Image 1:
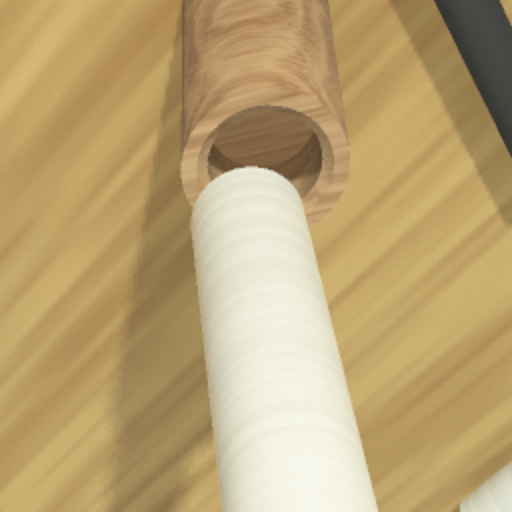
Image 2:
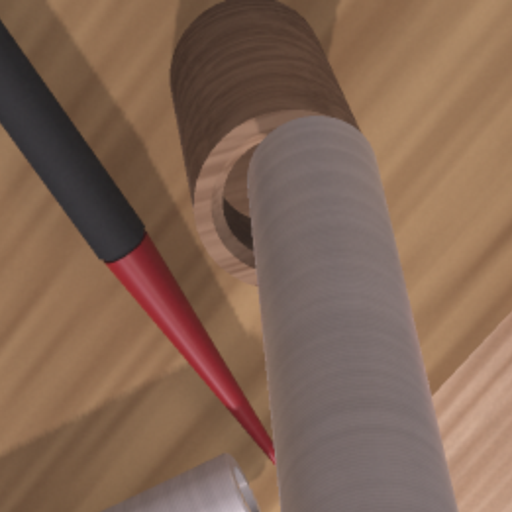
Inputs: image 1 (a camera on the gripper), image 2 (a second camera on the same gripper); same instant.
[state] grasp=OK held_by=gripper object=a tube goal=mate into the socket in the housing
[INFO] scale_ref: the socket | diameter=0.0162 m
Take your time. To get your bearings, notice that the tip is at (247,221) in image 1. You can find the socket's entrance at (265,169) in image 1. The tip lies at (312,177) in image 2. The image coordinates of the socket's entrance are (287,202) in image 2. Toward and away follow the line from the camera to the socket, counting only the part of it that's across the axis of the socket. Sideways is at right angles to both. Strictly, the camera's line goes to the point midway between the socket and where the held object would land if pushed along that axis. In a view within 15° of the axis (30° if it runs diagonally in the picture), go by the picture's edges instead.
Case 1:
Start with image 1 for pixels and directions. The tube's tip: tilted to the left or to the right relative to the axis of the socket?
Left

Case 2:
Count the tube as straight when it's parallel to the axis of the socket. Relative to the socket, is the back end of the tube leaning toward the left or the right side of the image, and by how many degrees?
Toward the right side, 3 degrees

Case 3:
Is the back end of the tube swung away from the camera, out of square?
No

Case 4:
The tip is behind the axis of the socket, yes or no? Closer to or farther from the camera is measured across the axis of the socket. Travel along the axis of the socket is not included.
Yes

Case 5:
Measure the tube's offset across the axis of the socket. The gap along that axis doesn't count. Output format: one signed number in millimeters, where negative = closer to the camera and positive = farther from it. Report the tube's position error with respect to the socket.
5

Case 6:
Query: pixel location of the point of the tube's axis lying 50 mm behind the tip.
(281,416)

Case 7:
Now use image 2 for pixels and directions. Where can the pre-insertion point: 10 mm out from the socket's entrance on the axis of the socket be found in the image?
(296,232)

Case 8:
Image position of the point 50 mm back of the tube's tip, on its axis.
(351,410)

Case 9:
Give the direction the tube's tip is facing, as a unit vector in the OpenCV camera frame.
[0.00, -0.65, 0.76]

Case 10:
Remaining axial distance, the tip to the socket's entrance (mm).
5 mm

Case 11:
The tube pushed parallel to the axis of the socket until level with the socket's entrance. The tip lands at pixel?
(307,162)

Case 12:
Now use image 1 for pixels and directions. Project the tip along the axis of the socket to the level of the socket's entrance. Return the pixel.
(246,201)
